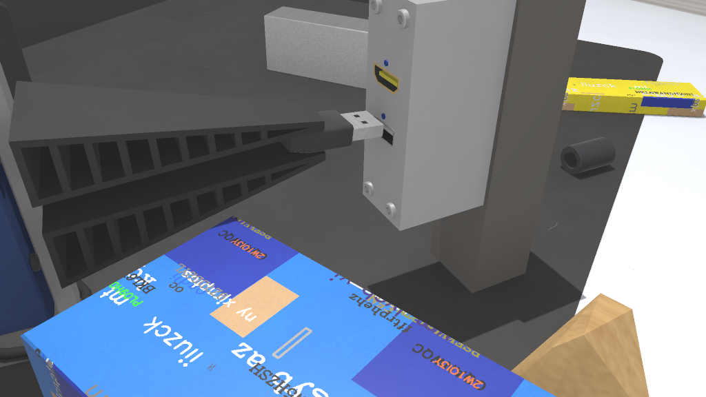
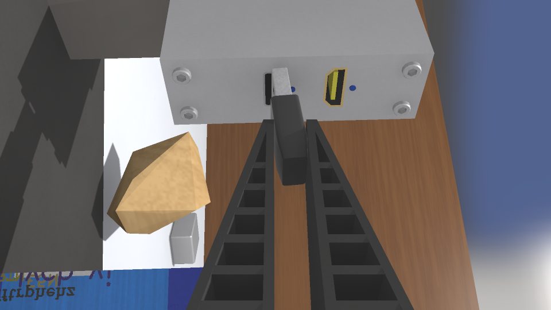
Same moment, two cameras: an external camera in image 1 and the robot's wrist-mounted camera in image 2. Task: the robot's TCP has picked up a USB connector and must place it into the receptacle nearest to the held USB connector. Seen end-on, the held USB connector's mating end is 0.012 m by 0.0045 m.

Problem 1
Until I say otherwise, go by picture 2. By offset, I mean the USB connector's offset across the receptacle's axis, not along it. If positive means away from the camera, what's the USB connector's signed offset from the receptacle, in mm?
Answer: -4 mm

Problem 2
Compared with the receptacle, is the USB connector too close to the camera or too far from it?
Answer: Too close

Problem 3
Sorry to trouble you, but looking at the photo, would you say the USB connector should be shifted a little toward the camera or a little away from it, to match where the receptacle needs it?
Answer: away

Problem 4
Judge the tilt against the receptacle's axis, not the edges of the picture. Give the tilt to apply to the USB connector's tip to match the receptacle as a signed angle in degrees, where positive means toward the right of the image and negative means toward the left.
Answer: +5°

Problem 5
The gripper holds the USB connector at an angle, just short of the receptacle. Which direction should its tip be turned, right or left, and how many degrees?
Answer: Right, 5 degrees

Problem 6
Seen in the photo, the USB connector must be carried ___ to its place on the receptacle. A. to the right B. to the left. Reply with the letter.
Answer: B

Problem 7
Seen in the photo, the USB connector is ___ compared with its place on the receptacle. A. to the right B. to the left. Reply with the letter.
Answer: A
